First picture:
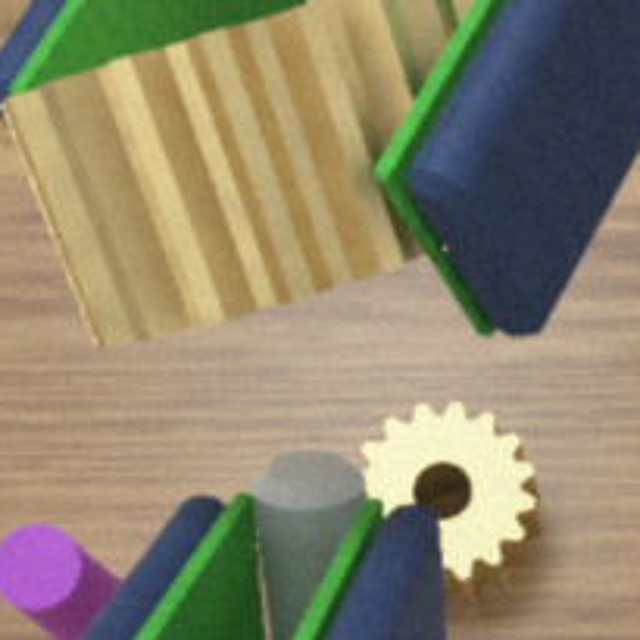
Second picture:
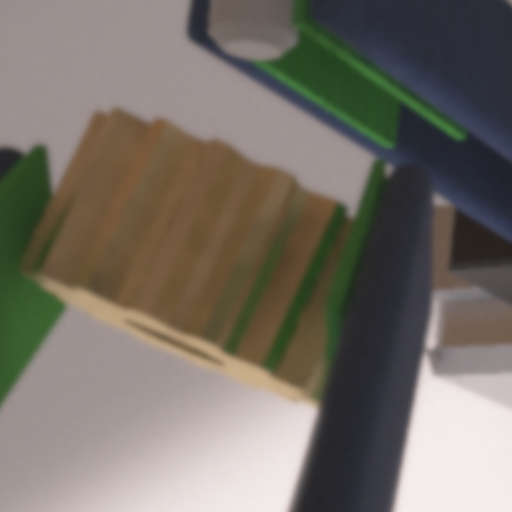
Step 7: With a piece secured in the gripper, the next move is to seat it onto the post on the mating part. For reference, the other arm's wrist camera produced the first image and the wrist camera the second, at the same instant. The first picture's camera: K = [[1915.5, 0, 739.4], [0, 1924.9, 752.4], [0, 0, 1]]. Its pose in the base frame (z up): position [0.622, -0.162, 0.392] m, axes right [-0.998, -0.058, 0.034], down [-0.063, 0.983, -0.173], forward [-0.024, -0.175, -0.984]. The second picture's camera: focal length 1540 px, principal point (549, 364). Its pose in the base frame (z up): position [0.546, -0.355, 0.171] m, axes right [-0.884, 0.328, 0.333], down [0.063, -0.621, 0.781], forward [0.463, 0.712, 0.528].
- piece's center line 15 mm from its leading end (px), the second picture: (191, 305)
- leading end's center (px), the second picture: (247, 187)
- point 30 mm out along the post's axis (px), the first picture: (268, 125)
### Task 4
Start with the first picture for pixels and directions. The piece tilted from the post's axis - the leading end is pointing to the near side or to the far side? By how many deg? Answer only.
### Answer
near side, 16°
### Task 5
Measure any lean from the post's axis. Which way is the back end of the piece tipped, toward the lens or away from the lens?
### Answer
Away from the lens
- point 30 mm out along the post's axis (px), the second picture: (235, 302)
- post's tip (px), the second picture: (252, 50)
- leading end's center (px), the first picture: (308, 278)
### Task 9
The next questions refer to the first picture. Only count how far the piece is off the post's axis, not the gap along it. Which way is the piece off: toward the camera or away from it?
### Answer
Away from the camera, 0.7 mm.
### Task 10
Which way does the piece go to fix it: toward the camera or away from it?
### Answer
Toward the camera, 0.7 mm.
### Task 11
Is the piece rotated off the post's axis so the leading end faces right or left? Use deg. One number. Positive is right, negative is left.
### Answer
13
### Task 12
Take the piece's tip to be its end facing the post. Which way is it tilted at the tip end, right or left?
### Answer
right
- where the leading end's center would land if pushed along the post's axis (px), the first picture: (327, 460)
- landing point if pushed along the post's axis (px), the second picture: (256, 45)
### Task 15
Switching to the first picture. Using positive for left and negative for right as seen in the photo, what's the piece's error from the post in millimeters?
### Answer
-1.9 mm
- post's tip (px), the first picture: (307, 465)
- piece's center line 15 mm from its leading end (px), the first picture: (245, 98)
